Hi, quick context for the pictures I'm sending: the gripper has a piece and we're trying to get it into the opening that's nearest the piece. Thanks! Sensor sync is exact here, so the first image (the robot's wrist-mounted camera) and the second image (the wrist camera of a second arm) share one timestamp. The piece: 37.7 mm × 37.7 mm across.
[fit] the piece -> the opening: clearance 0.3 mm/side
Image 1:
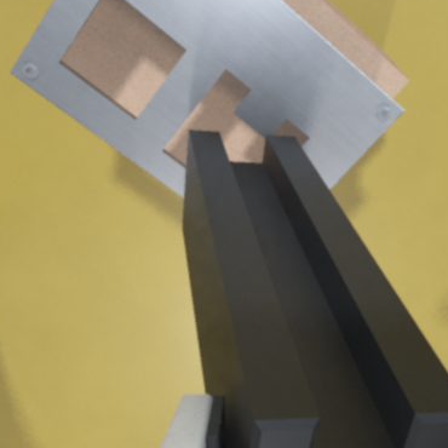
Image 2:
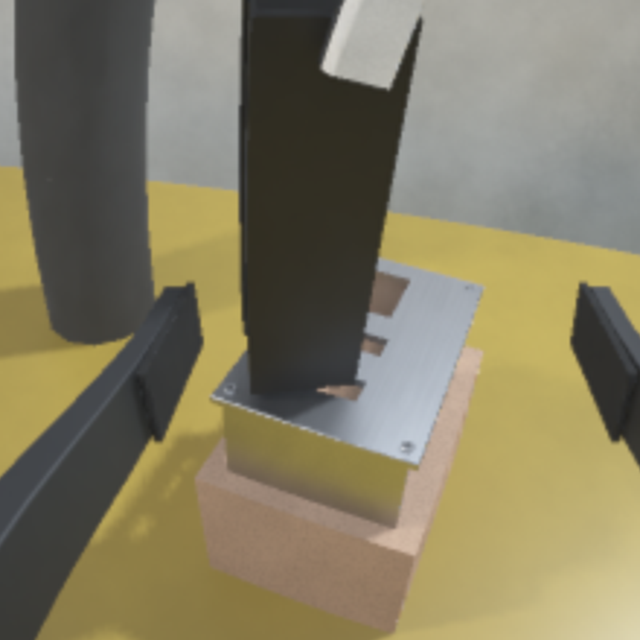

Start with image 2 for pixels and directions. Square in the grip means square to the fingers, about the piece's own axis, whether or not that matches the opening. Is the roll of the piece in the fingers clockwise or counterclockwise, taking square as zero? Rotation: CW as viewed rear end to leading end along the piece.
clockwise
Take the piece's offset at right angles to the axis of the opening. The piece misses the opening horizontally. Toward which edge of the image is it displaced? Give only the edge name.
left
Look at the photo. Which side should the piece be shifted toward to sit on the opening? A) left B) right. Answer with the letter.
B
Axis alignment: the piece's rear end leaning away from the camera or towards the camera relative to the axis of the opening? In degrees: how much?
towards, 11.1°
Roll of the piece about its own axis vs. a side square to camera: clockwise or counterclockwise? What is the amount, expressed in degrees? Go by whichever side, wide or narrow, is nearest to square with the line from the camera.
counterclockwise, 10.7°
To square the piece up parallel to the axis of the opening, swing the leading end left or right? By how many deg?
right, 1.4°
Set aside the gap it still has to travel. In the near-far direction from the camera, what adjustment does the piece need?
Move it farther from the camera.
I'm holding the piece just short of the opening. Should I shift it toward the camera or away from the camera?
I should shift it away from the camera.
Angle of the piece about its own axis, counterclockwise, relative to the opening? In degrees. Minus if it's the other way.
32.1
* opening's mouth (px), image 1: [235, 144]
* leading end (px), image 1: [236, 181]
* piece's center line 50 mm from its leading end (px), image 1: [260, 249]
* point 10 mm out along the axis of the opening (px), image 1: [234, 153]
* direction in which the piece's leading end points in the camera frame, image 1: [-0.19, -0.50, 0.85]
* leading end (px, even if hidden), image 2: [296, 350]
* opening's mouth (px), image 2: [326, 354]
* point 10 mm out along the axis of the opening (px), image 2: [327, 334]
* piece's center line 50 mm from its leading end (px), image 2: [302, 252]
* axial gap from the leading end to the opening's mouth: 5.1 mm
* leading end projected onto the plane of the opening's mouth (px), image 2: [295, 360]
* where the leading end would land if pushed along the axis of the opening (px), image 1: [237, 176]
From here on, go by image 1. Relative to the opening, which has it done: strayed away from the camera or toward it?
away
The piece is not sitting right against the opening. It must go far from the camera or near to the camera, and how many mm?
Near to the camera, by 12.1 mm.
